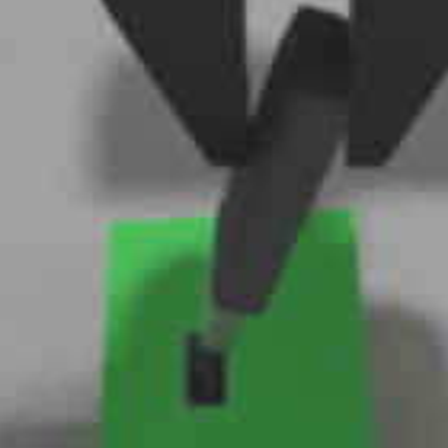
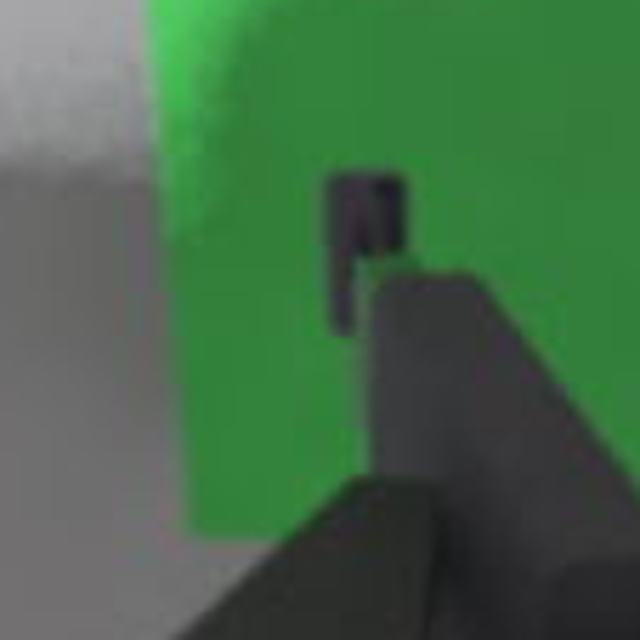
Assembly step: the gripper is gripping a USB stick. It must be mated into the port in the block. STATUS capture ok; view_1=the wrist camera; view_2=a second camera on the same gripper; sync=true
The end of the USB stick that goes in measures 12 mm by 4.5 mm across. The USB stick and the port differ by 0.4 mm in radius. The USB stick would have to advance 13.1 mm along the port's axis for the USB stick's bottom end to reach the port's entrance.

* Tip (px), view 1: [216, 319]
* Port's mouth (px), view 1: [205, 368]
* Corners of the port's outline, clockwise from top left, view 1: [188, 335], [221, 333], [222, 402], [188, 404]
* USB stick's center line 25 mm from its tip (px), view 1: [264, 201]
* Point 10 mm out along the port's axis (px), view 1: [198, 331]
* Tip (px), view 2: [384, 334]
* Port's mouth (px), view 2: [367, 256]
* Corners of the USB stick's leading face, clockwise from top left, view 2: [355, 256], [417, 252], [413, 410], [352, 414]
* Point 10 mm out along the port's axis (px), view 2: [350, 313]
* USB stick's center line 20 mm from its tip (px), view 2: [454, 451]
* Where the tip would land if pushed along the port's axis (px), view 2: [405, 258]
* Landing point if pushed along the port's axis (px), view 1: [223, 368]
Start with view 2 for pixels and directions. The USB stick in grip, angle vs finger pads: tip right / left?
Left
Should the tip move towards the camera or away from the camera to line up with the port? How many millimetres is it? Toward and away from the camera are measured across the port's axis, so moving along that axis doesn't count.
1 mm away
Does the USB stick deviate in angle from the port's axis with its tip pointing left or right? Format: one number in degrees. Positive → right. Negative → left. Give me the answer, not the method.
-18
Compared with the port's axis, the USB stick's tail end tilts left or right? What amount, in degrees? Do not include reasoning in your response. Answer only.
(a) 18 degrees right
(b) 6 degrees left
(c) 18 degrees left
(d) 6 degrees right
a
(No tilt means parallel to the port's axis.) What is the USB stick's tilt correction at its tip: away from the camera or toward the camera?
The tip needs 10° toward the camera.
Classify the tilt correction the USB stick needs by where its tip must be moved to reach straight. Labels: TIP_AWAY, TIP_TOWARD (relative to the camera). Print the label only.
TIP_TOWARD
